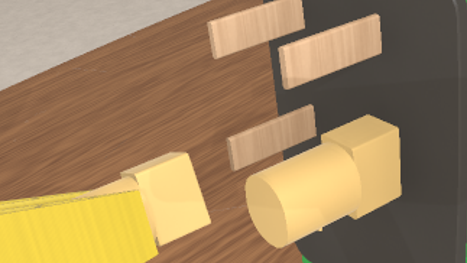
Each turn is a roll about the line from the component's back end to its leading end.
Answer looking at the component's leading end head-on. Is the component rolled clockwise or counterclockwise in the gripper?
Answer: counterclockwise

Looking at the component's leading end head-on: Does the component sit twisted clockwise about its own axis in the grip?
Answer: no

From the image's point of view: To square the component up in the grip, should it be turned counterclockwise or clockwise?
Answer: counterclockwise
